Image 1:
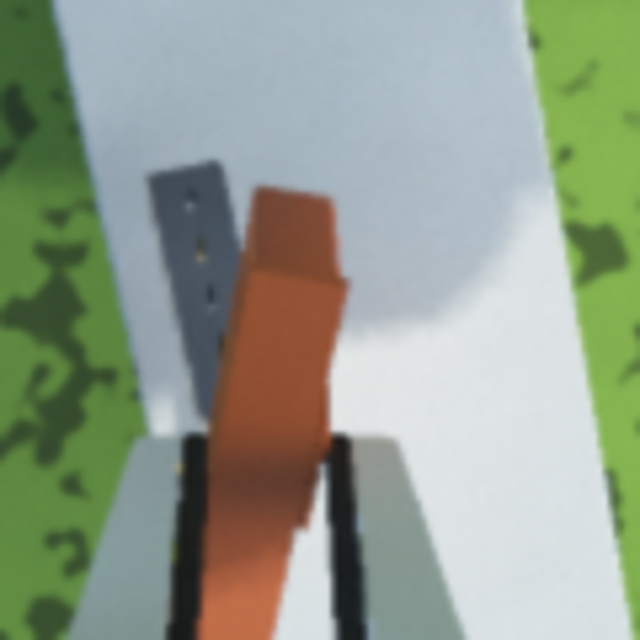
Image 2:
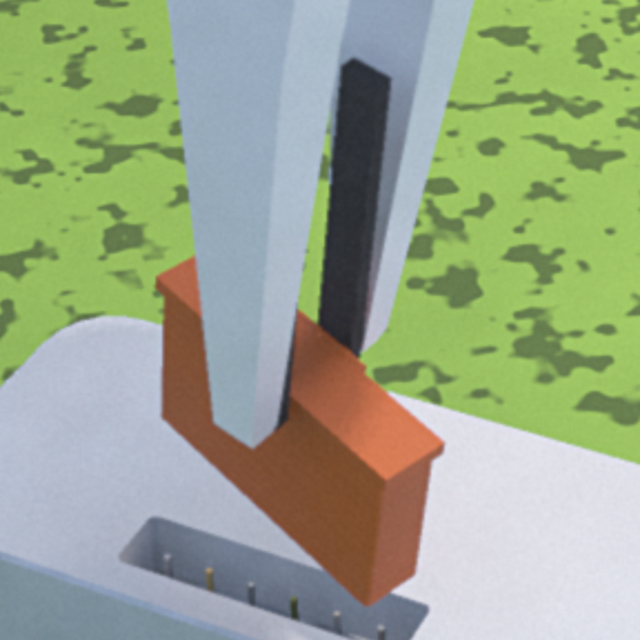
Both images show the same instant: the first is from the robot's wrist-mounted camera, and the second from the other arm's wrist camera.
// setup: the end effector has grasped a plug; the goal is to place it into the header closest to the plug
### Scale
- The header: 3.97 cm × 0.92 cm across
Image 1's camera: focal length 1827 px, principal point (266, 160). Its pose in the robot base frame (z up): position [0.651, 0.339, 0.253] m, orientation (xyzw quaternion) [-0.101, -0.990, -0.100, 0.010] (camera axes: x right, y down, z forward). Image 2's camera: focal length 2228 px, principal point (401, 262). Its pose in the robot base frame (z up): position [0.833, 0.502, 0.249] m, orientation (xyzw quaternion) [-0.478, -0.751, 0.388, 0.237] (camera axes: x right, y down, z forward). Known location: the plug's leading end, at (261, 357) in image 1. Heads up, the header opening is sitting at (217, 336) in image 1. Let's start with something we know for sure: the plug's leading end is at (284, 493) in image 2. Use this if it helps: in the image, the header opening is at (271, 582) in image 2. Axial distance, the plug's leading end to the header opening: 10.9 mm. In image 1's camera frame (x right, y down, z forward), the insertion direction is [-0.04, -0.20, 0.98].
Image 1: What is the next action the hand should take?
Tilt the plug's back end 3° right and 9° closer to the camera, pivoting on its leading end. Roll it 21° counterclockwise, as seen from its back end. Move the plug 0.0046 m left and 0.0006 m farther from the camera. Then slide it straight in.
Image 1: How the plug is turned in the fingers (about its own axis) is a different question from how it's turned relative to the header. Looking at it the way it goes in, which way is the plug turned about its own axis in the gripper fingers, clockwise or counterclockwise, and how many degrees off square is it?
10° clockwise
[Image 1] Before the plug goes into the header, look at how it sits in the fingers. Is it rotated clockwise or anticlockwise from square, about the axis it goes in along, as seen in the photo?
It's rotated clockwise from square.
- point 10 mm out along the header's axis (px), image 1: (219, 363)
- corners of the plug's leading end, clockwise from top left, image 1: (254, 182), (335, 196), (268, 519), (192, 508)
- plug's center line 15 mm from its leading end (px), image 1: (261, 426)
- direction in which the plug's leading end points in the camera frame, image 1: [0.00, -0.35, 0.94]
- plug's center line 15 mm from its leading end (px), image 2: (291, 409)
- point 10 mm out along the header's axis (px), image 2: (267, 522)
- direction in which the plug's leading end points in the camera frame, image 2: [-0.09, 0.73, 0.68]
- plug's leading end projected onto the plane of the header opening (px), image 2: (288, 558)
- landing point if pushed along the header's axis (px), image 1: (258, 327)
